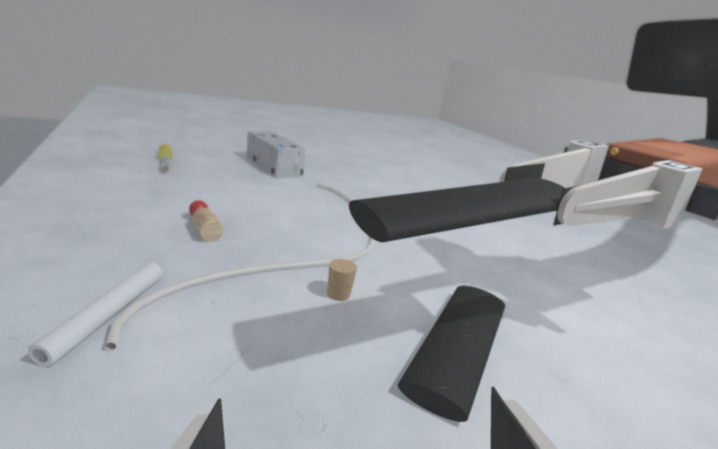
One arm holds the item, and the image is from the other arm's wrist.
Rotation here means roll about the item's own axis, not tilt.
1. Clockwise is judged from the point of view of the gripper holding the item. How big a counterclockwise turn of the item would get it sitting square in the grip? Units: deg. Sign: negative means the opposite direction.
0
